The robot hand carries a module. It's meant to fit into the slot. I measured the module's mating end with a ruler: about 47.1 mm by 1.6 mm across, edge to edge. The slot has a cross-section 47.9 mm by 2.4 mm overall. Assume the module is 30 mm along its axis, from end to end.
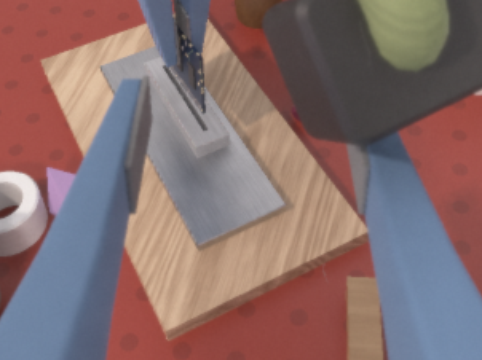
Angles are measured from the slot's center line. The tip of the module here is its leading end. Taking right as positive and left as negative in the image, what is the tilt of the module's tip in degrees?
-3°
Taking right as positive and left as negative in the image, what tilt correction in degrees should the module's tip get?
3°
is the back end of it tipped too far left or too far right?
right
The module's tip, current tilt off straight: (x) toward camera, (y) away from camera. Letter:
x
